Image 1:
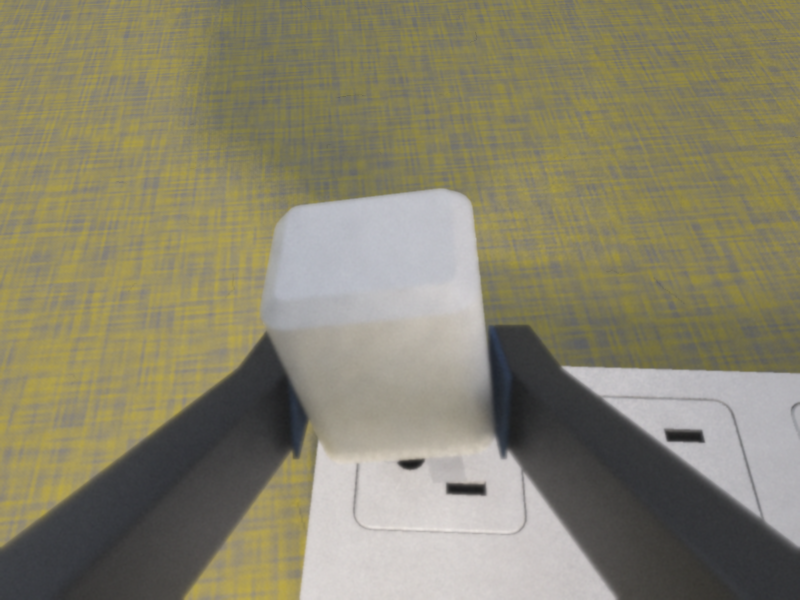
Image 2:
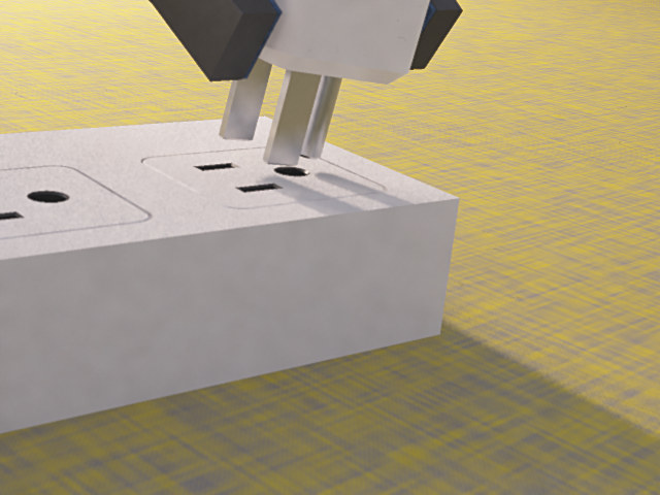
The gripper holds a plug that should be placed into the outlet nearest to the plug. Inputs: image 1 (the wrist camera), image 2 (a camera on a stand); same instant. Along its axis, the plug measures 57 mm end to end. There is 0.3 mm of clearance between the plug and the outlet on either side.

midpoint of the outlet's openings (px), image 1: (439, 456)
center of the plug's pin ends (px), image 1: (422, 451)
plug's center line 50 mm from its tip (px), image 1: (375, 277)
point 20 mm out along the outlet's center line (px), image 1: (444, 407)
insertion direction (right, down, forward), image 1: [0.00, 0.61, 0.79]
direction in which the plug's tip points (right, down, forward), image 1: [0.16, 0.66, 0.74]
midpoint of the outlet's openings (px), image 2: (263, 174)
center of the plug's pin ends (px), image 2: (280, 153)
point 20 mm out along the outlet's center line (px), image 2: (273, 56)
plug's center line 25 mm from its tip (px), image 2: (319, 9)
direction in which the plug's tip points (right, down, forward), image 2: [-0.26, 0.93, 0.27]
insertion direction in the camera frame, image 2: [-0.10, 0.94, 0.32]
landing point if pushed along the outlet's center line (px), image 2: (278, 171)
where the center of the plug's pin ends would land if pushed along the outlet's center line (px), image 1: (421, 458)
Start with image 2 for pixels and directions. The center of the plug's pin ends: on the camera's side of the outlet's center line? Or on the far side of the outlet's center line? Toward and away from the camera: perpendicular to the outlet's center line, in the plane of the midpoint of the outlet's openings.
far side
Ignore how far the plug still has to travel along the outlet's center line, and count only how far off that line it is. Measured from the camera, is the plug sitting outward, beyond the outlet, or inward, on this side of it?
Outward
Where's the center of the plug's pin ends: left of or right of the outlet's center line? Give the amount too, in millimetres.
right, 3 mm
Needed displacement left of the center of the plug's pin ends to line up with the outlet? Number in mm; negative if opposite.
+3
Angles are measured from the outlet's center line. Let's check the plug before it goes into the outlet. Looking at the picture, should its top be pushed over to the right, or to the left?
Left
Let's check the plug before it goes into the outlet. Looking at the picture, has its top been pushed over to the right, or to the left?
Right
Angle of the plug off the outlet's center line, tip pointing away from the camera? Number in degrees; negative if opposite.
-2.3
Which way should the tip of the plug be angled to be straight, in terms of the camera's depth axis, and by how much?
Away from the camera, 2.3°
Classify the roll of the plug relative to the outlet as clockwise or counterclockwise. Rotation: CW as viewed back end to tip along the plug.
counterclockwise
